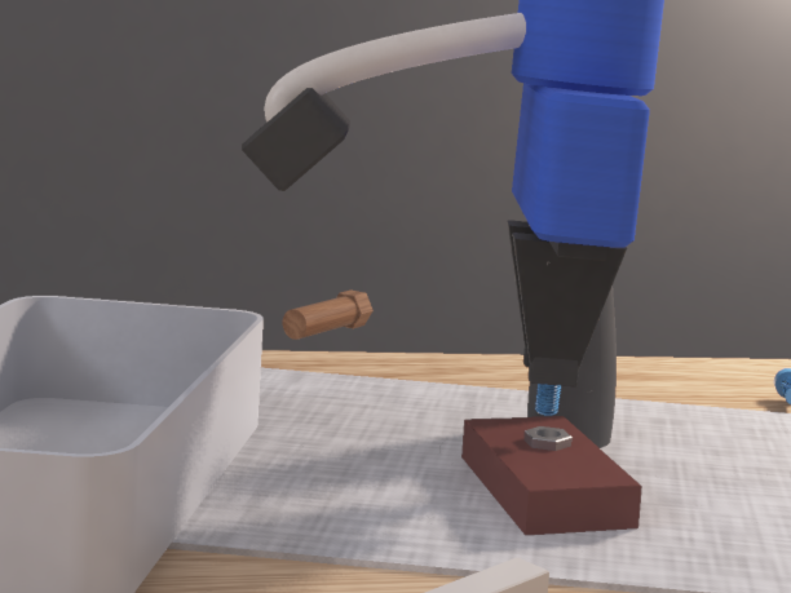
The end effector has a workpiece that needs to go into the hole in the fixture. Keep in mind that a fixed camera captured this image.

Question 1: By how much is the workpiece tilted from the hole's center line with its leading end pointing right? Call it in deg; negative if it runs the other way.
-2
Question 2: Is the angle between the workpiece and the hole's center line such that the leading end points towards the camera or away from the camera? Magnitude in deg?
13° away
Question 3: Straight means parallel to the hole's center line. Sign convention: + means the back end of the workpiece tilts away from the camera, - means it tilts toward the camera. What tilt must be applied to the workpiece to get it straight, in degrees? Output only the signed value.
+13
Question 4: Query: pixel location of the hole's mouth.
(548, 433)
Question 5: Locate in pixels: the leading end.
(546, 410)
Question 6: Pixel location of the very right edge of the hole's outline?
(561, 434)
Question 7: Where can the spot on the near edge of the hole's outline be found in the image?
(547, 437)
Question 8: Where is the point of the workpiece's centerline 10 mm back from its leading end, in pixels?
(548, 389)
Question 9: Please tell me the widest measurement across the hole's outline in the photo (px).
26
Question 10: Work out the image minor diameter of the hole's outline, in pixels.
8
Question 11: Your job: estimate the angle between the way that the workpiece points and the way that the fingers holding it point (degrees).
13
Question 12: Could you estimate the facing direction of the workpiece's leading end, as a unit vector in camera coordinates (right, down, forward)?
[-0.10, 0.94, 0.33]
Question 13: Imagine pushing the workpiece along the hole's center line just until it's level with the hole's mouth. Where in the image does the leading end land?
(544, 432)
